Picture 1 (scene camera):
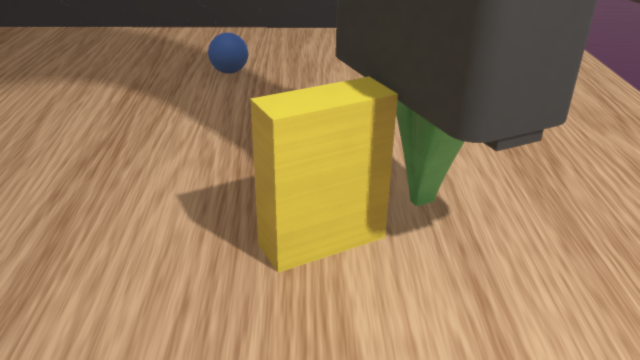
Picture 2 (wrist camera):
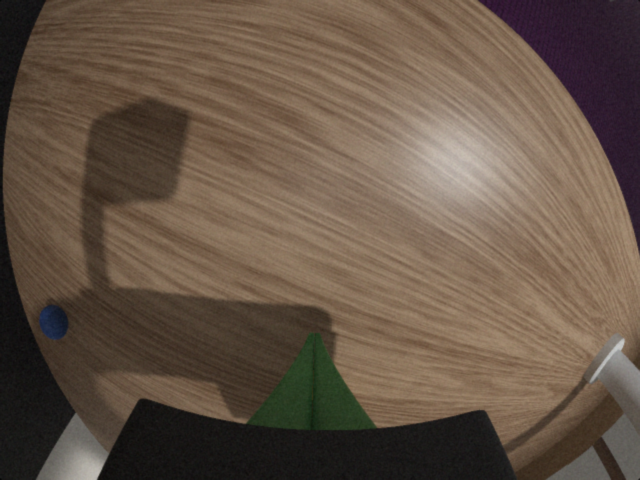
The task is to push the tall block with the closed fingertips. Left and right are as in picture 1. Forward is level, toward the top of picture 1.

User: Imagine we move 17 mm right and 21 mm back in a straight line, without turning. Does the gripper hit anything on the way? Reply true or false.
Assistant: false
